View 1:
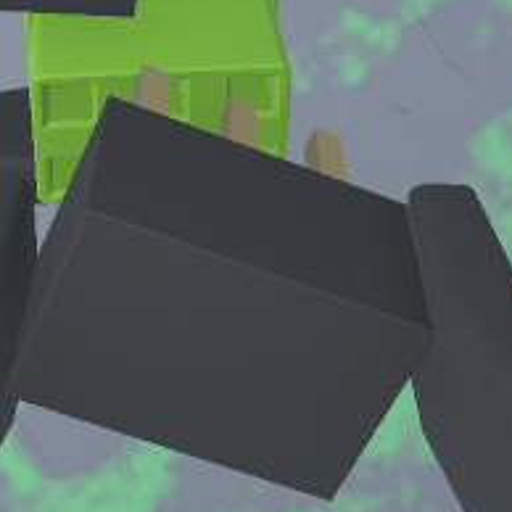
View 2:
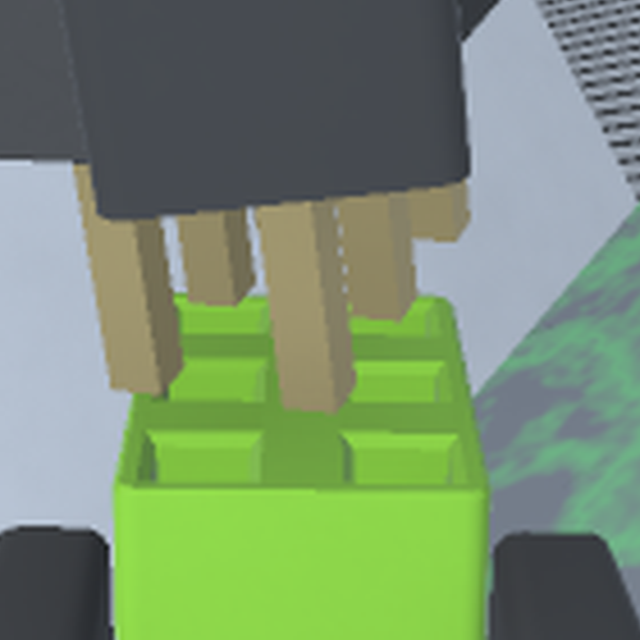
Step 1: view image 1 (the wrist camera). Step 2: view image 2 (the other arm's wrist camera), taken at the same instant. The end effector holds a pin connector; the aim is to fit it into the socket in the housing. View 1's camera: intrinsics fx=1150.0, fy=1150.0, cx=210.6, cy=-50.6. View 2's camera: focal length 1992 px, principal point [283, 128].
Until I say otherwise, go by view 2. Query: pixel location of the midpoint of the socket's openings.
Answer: [302, 380]
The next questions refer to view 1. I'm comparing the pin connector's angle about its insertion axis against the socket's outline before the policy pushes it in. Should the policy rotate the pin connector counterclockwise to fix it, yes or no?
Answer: Yes.
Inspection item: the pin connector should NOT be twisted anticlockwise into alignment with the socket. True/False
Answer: False
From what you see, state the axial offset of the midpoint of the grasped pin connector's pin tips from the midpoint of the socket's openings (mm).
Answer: 2.9 mm
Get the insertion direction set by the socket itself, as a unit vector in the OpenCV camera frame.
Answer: [-0.11, -0.50, 0.86]
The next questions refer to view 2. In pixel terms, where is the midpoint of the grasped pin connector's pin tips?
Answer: [302, 300]
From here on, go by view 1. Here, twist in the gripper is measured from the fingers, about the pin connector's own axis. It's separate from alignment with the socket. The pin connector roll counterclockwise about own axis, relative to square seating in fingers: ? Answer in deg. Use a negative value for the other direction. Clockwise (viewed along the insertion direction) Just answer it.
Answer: -22
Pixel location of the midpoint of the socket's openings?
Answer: [162, 137]
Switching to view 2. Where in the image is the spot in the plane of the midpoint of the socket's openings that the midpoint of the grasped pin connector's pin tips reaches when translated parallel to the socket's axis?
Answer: [301, 339]
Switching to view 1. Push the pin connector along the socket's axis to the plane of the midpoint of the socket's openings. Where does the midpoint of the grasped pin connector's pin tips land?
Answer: [217, 134]
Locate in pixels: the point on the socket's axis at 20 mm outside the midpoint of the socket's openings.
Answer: [174, 245]
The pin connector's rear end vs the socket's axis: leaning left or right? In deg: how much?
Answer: Left, 6°
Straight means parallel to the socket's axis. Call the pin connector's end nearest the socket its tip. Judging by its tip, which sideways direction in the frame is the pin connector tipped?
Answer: Right
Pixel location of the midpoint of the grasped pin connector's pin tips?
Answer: [219, 148]
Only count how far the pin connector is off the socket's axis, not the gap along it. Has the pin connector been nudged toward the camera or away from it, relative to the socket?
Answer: Away from it
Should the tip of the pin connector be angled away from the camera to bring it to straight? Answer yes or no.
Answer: no
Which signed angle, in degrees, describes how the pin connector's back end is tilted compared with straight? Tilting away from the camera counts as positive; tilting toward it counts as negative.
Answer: -8°
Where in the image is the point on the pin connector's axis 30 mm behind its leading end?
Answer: [217, 301]
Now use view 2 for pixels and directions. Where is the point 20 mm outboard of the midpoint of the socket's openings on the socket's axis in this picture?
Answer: [304, 82]
